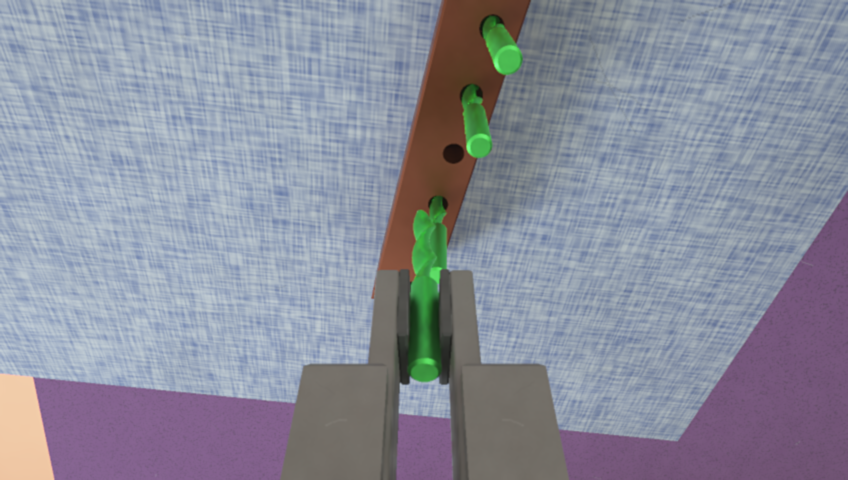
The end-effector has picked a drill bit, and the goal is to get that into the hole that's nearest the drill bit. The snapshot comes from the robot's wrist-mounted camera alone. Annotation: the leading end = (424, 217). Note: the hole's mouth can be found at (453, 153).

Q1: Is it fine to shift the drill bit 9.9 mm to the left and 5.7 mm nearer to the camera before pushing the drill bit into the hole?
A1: No. That move goes the wrong way. Swing the drill bit's back end 2° to the left, pivoting on its leading end. Move the drill bit 9.9 mm to the right and 5.7 mm nearer to the camera. Then slide it straight in.
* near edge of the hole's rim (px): (453, 143)
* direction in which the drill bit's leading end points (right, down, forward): [0.00, -0.52, 0.86]
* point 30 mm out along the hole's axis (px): (455, 188)
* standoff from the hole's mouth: 39.9 mm
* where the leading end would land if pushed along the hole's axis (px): (428, 166)
